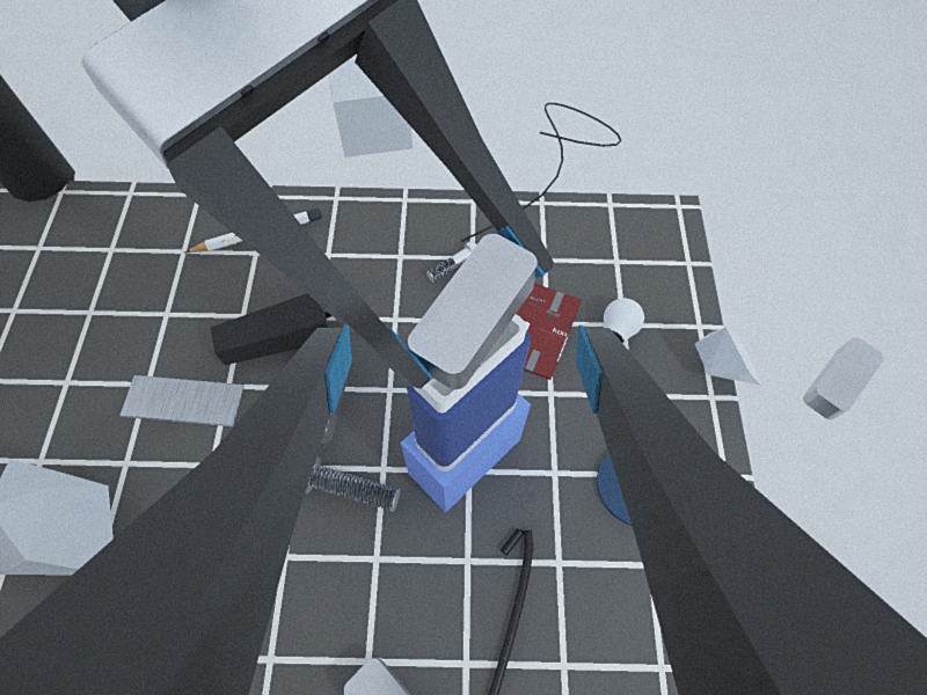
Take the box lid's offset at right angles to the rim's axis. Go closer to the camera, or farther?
Closer.
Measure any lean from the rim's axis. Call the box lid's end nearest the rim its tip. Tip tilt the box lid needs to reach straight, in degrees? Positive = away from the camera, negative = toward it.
-4°
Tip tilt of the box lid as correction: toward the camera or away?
As correction, the tip should be tilted 4° toward the camera.
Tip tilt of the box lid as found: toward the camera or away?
As found, the tip is tilted 4° away from the camera.
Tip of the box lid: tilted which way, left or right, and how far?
3° to the right
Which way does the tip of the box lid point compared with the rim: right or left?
Right
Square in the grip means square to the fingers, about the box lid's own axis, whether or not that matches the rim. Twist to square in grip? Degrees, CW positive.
+12°
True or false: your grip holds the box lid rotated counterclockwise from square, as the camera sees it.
True
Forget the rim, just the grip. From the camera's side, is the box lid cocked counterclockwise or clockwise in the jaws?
counterclockwise
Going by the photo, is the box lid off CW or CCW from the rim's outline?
It's off 12° CCW.
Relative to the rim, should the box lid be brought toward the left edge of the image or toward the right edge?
It should be brought toward the left edge.
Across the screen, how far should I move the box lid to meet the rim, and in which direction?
1.2 mm to the left
